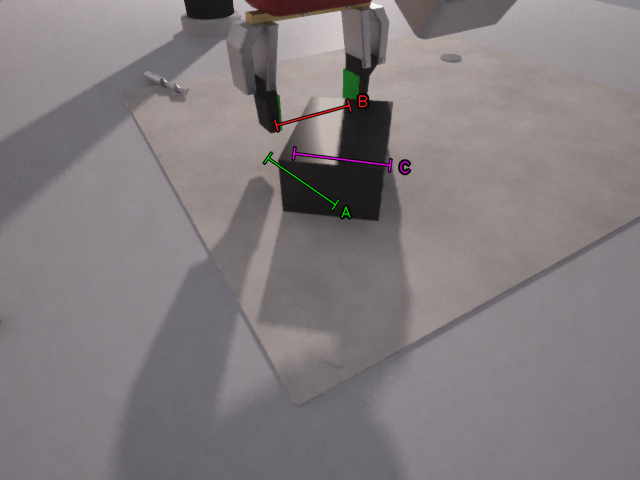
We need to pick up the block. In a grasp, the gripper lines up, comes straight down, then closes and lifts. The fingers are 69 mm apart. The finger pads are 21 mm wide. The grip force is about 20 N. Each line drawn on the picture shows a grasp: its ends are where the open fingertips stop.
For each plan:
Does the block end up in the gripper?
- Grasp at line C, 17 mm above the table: Yes
